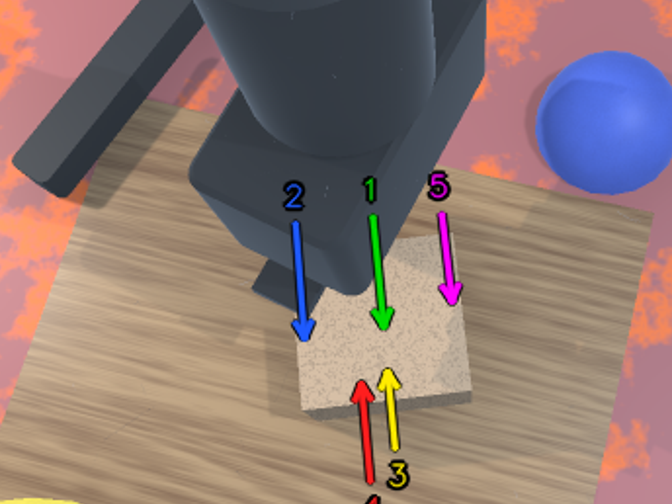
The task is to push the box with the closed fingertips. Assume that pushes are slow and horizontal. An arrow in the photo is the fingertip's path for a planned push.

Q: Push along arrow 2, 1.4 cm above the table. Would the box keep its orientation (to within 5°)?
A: No

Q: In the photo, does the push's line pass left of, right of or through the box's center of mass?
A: Left of it

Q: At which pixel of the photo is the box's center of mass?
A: (383, 329)
